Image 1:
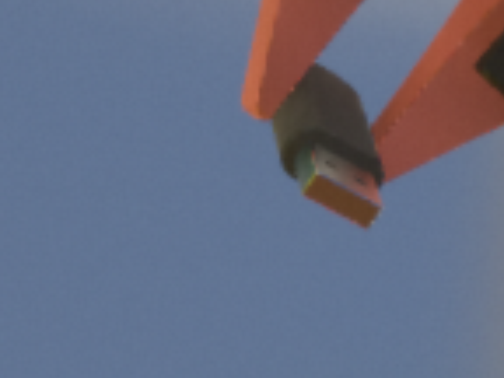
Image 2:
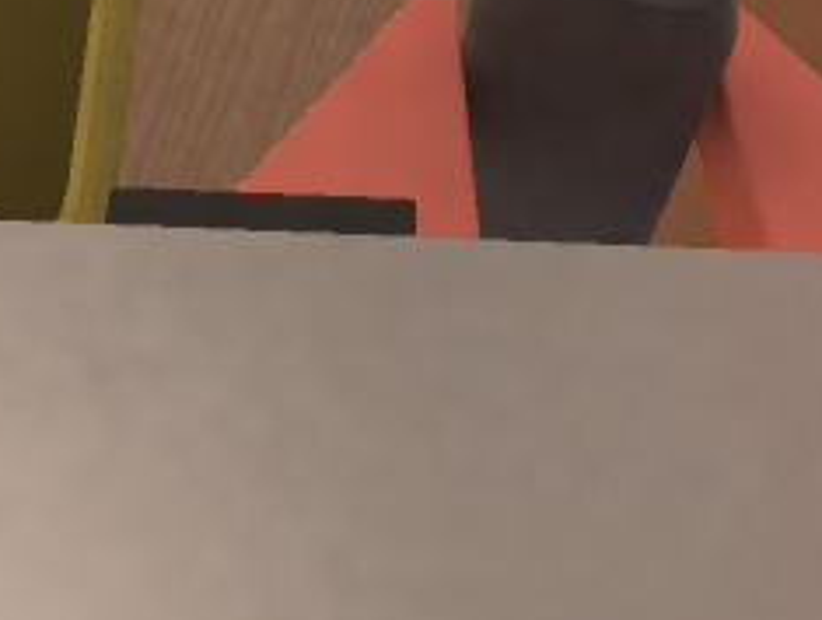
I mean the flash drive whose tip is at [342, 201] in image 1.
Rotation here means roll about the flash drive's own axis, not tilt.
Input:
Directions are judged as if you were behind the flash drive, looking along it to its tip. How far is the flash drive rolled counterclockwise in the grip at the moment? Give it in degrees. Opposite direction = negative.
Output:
-12
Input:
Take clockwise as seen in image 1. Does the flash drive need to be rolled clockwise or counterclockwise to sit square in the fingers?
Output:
clockwise
